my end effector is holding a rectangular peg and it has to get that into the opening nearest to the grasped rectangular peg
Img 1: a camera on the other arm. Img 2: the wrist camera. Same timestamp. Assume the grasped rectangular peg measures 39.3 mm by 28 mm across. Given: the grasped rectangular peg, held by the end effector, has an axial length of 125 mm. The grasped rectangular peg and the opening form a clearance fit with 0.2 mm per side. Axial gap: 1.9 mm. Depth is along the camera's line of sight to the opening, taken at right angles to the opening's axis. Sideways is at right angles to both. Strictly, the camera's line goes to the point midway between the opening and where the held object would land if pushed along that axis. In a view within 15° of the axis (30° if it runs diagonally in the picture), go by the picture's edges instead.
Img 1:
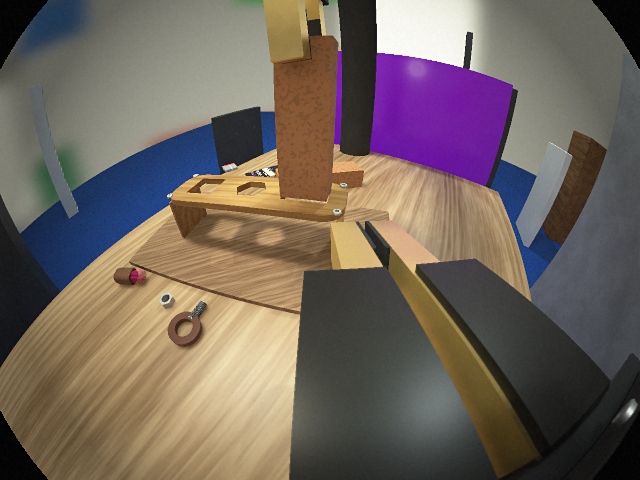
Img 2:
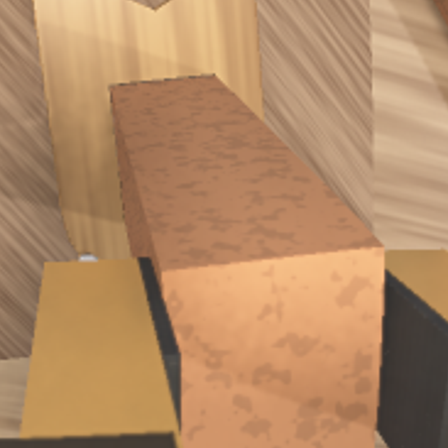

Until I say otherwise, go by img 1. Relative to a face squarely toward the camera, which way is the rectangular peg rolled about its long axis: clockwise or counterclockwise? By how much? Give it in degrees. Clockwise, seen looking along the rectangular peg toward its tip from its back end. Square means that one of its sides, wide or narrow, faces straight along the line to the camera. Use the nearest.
Clockwise, 14°

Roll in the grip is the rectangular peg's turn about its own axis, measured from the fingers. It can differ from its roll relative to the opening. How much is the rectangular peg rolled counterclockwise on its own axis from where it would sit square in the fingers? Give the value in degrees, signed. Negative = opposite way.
5

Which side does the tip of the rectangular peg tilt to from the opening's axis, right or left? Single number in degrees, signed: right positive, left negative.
0

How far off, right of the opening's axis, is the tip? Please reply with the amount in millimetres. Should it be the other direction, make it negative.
0

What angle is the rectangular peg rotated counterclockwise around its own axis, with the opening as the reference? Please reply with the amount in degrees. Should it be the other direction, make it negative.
0
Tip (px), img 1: (306, 191)
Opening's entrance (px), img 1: (306, 193)
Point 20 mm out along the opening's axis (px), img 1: (306, 172)
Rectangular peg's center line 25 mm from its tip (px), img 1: (306, 164)
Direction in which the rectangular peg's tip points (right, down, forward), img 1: [-0.02, 0.76, 0.65]
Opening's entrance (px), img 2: (169, 150)
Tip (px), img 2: (169, 152)
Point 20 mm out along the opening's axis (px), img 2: (178, 171)
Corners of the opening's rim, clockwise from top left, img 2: (108, 85), (215, 73), (225, 214), (124, 225)
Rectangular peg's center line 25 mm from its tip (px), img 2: (182, 179)
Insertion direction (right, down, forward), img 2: [-0.03, -0.44, 0.90]
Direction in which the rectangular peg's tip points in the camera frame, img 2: [-0.04, -0.44, 0.90]
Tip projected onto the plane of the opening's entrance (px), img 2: (169, 151)
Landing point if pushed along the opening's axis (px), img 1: (306, 193)

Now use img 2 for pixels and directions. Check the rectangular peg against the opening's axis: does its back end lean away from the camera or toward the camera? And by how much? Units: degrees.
0°
